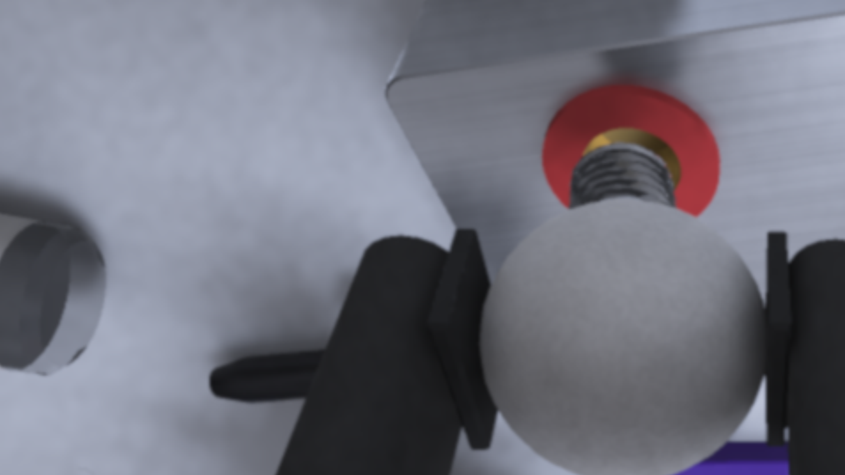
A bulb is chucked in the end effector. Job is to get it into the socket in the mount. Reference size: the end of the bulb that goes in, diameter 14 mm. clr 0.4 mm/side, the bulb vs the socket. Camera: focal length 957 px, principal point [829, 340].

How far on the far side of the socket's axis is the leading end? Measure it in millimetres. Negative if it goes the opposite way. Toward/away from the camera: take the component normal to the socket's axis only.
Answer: -8
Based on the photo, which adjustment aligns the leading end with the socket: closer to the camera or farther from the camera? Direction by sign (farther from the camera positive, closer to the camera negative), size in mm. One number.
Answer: 8
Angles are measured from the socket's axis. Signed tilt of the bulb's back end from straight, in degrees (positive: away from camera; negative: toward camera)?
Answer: -7°
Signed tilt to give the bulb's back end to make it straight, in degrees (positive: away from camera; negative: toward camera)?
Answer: +7°
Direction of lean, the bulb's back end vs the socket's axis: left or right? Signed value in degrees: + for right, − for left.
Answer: 5
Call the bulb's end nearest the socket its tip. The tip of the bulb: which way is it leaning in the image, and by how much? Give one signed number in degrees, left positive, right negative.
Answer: 5°
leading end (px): [622, 185]
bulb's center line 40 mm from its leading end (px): [631, 390]
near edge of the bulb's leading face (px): [627, 141]
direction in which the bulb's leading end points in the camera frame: [-0.18, -0.65, 0.73]
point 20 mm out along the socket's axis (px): [620, 259]
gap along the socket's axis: 14 mm
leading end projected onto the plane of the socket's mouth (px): [630, 126]
